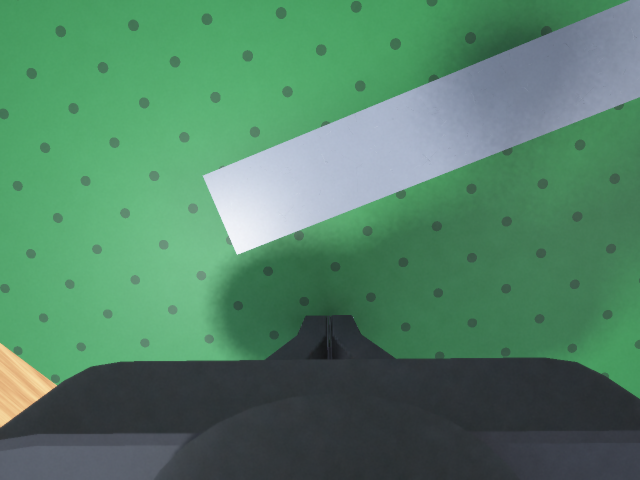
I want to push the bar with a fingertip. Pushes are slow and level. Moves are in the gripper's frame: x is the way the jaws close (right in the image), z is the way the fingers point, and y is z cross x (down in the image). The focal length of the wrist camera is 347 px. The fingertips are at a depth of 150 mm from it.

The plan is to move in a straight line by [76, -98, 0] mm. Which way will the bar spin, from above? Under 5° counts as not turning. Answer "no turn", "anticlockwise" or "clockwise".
anticlockwise
